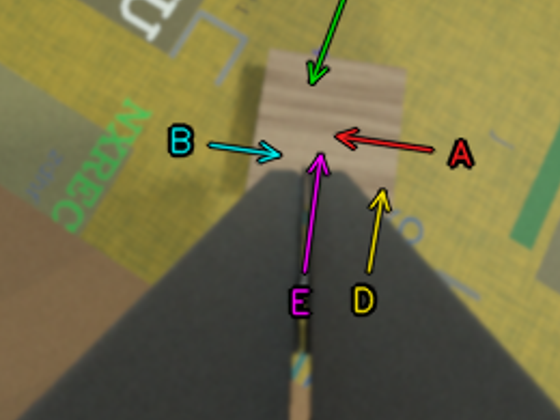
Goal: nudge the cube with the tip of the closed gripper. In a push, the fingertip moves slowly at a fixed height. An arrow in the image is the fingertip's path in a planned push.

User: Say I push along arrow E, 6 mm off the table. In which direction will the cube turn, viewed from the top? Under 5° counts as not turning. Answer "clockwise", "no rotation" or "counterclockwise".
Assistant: no rotation
